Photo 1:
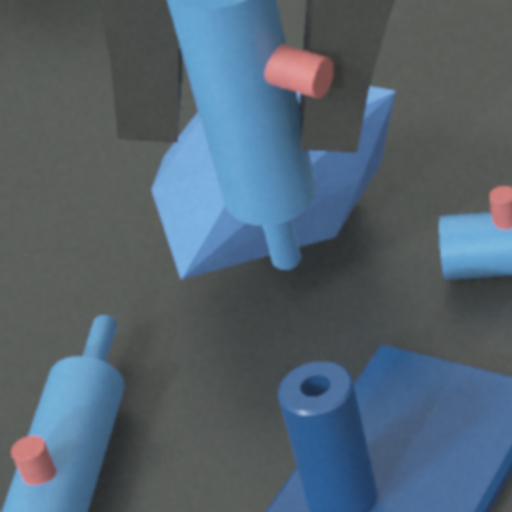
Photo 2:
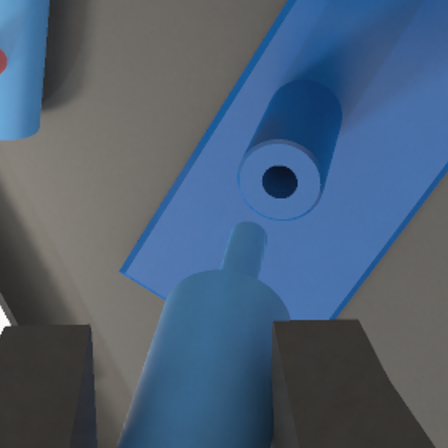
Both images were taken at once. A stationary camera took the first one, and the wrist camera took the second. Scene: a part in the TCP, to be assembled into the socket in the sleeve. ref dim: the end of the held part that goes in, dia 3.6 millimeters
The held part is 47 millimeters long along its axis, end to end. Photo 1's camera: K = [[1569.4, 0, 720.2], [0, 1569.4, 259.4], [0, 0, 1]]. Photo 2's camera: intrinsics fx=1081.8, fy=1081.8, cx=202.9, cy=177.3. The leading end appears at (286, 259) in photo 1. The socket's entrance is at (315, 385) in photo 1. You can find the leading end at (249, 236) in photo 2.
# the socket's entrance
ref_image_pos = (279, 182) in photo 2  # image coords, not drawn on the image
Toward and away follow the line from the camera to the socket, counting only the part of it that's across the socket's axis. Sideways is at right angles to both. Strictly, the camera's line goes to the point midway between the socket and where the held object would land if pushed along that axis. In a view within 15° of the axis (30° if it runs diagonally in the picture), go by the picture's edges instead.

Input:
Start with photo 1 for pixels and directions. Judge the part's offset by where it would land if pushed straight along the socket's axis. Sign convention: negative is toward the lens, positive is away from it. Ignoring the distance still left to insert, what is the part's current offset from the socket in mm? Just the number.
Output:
2.7
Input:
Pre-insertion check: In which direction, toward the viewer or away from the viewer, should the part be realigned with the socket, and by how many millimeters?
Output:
Toward the viewer, 2.7 mm
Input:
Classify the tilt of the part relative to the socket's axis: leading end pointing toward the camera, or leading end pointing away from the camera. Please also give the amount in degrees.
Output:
away, 9°
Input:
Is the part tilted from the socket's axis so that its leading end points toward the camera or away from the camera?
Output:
away
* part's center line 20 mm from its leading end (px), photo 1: (260, 151)
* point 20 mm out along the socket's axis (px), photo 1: (288, 276)
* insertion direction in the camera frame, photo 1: [0.00, 0.74, 0.67]
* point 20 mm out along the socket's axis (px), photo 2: (250, 259)
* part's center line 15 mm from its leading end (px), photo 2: (223, 337)
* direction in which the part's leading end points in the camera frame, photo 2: [0.18, -0.52, 0.84]
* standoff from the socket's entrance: 20.6 mm
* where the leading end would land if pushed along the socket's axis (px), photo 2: (279, 159)
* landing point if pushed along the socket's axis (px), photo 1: (314, 371)
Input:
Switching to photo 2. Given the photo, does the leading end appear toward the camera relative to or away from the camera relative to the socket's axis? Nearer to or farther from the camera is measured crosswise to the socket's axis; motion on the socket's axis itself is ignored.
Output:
toward
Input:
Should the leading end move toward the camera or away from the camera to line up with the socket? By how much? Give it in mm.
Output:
away, 2.6 mm
